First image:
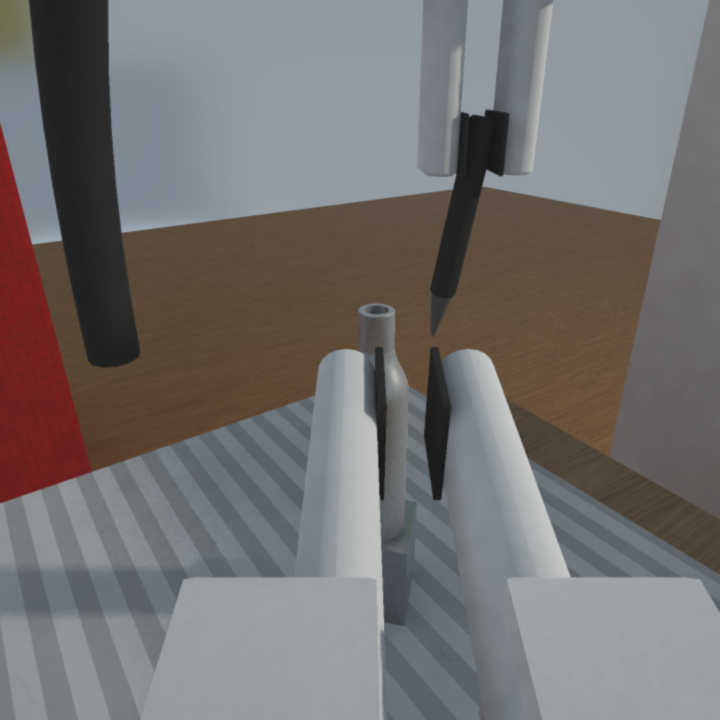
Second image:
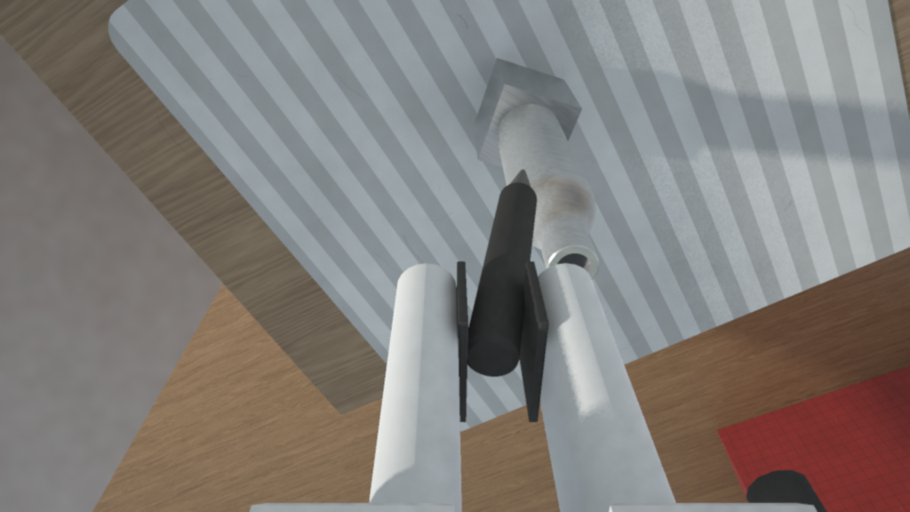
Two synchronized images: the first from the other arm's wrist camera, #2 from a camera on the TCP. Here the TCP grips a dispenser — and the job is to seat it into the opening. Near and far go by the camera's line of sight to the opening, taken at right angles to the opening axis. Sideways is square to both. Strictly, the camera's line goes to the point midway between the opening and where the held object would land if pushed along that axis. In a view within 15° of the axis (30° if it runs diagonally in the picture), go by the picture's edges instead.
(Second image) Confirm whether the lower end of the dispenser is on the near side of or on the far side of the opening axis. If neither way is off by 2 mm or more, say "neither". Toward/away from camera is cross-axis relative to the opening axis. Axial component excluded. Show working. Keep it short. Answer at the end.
The second image: tip at (522, 171), opening at (573, 268)
The first image: tip at (432, 335), opening at (376, 309)
Let g be the gap along the axis, d the offset away from the second image's camera, and s the offset to the right in the second image
s ≈ -5.7 mm
In the second image it looks -29.5 mm out along the axis: 0.57 g + 0.82 d + 0.02 s = -29.5
In the first image it looks -9.6 mm out along the axis: 0.93 g + 0.32 d - 0.16 s = -9.6
Solving: g = 1.4 mm, d = -36.8 mm
=> near side
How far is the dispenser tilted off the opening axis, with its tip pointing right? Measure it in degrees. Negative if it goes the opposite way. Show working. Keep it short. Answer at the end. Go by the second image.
Tip at (522, 171)
50 mm back along its center line: (505, 269)
If it were straight, that would be at (549, 269)
The difference has a component of 41.0 px left
At about 4.88 px/mm, that's 41.0 / 4.88 = 8.4 mm
Its rear end leans asin(8.4 / 50) = 10° that way, so its tip points right
=> 10
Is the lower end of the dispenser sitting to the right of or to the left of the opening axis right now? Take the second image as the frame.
left
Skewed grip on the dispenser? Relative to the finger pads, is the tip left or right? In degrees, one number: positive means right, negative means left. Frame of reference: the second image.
10
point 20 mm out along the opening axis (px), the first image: (376, 265)
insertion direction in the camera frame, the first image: [0.01, 0.90, 0.43]
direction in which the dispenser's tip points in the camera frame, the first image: [-0.17, 0.90, 0.40]
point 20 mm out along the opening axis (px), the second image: (586, 306)
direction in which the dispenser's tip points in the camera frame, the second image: [0.17, -0.53, 0.83]
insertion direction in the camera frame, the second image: [0.00, -0.53, 0.85]
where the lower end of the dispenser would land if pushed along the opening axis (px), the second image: (522, 169)
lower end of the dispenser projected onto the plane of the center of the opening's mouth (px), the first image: (432, 338)
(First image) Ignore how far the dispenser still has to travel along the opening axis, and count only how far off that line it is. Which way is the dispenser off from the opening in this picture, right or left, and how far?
Right, 22.8 mm
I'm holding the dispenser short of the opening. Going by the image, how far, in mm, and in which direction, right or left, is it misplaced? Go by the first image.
22.8 mm, right
